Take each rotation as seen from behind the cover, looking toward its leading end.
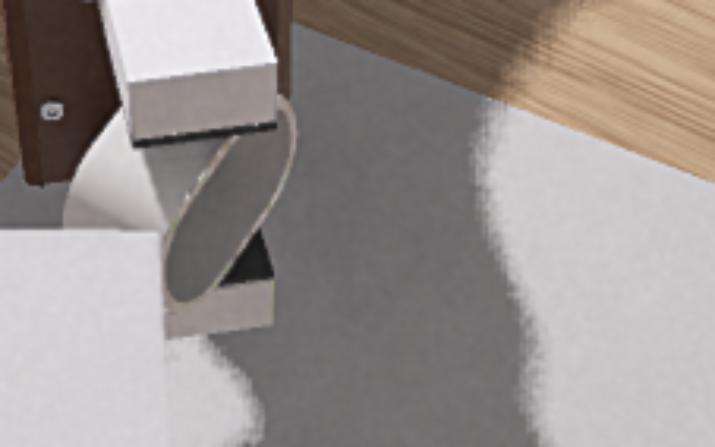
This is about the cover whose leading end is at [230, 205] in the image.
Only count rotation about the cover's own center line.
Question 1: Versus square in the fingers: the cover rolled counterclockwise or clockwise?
clockwise
